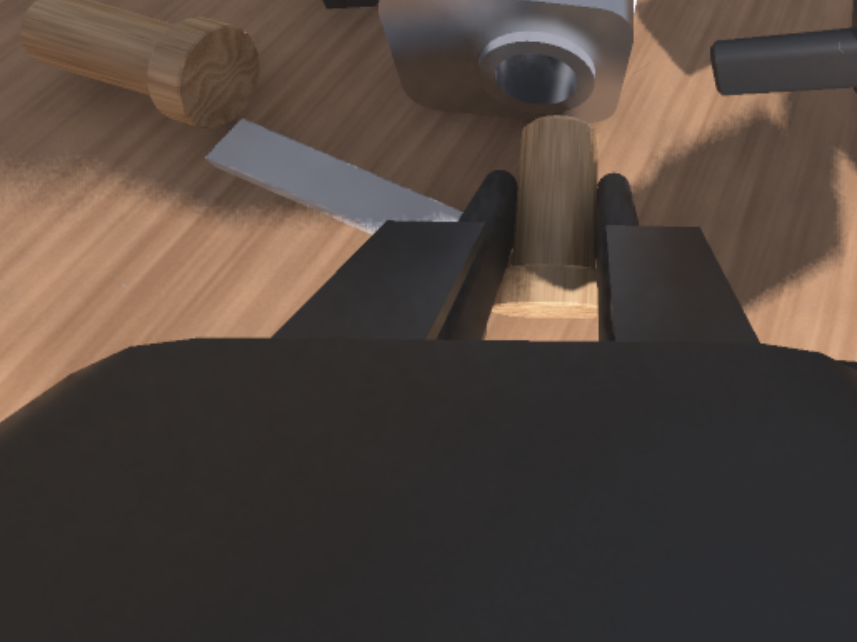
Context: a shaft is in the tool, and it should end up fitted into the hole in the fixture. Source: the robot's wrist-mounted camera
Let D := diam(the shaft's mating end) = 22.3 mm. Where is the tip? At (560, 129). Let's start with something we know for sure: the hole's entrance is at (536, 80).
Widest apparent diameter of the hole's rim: 83 px
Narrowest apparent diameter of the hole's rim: 50 px
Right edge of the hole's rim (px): (577, 85)
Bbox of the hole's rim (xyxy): [495, 53, 577, 104]
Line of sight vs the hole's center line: 52.8 degrees
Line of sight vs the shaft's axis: 64.9 degrees
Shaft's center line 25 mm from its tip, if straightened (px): (555, 206)
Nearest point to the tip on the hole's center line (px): (532, 119)
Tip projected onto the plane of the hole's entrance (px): (563, 90)
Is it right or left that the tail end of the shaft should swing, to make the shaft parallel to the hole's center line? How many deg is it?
1.4 degrees left
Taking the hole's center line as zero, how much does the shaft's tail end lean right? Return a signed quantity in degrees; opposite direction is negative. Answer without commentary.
+1.4
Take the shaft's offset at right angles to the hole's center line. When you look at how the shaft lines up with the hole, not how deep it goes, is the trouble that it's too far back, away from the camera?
Yes
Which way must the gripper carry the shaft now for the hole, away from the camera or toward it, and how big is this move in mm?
Toward the camera, 4 mm.
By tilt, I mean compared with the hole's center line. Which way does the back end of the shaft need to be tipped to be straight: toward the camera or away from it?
The back end needs to be tipped toward the camera.
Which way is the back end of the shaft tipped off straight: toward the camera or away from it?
The back end is tipped away from the camera.
